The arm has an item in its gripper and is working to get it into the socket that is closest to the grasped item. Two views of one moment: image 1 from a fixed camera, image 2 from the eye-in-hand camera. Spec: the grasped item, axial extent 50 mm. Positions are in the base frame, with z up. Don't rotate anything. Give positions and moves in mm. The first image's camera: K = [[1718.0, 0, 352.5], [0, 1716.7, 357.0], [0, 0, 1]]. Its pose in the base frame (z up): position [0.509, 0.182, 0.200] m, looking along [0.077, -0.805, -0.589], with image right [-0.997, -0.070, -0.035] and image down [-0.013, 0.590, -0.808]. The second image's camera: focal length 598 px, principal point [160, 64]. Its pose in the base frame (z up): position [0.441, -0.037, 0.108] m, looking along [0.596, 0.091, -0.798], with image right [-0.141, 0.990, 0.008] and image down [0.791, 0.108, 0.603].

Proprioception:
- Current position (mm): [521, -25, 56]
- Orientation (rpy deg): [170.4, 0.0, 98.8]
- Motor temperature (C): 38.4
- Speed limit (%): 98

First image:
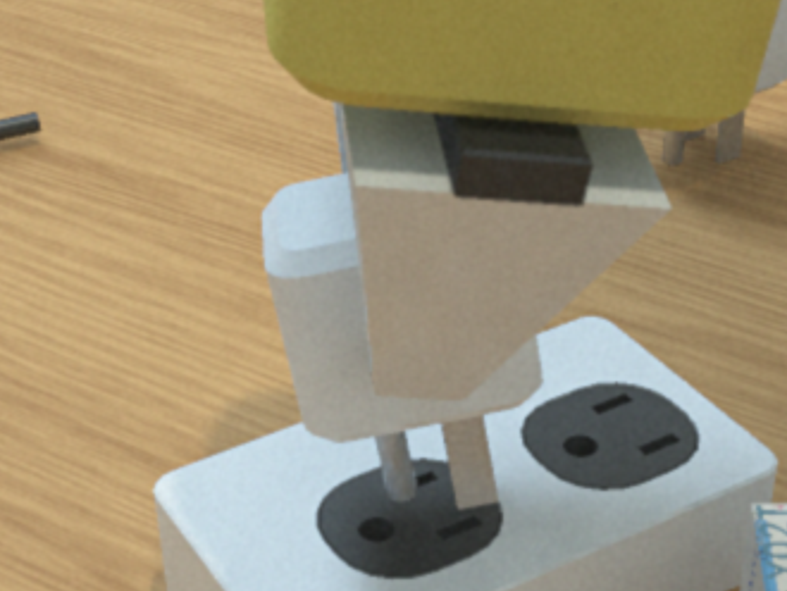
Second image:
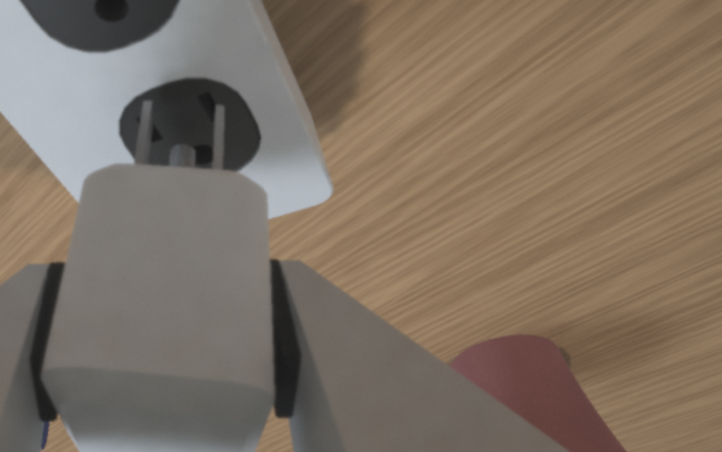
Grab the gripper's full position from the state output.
[521, -25, 56]
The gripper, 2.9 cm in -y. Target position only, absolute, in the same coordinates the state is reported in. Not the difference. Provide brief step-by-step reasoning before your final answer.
Now at [521, -25, 56]
Move by [0, -29, 0]
x: 521 + 0 = 521
y: -25 - 29 = -54
z: 56 + 0 = 56
So: [521, -54, 56]
